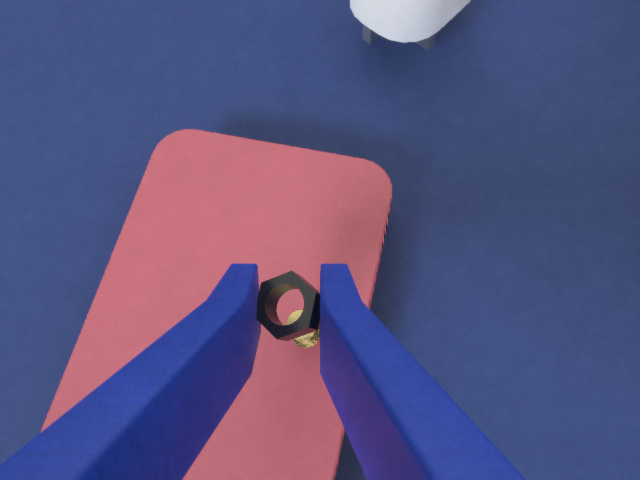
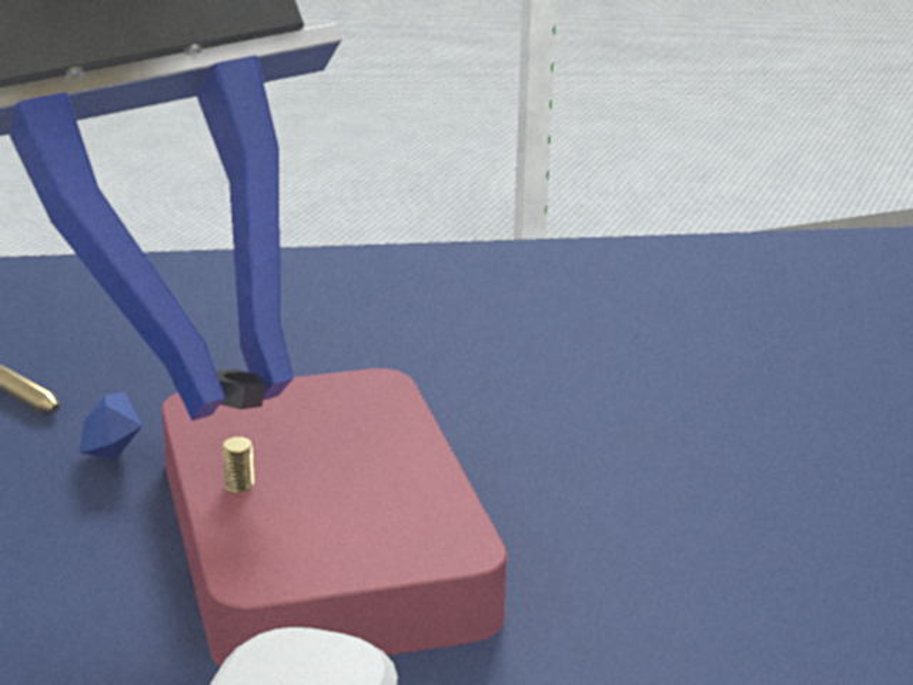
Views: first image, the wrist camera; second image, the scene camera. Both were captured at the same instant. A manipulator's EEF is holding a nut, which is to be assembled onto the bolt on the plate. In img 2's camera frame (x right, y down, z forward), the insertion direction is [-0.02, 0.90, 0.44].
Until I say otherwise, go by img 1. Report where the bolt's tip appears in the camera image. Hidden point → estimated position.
[300, 324]
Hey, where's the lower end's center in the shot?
[294, 308]
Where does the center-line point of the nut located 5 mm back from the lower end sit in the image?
[287, 305]
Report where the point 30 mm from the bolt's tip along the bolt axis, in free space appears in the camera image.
[285, 292]
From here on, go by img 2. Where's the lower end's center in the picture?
[236, 401]
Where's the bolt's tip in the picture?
[237, 443]
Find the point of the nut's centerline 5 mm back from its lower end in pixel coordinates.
[238, 383]
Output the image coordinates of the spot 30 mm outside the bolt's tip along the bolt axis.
[232, 345]
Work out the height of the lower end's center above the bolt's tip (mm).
13.5 mm
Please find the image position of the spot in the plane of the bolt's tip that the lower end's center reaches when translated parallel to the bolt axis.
[238, 445]
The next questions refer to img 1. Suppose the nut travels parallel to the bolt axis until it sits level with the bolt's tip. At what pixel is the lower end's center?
[300, 321]
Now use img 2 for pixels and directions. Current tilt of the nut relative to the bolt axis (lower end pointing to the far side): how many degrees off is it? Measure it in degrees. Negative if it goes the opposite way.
-10
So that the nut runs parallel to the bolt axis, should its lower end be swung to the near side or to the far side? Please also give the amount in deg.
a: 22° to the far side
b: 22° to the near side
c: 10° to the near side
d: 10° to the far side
d
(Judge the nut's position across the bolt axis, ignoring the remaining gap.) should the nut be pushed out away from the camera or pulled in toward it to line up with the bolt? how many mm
pushed out away from the camera, 0.7 mm
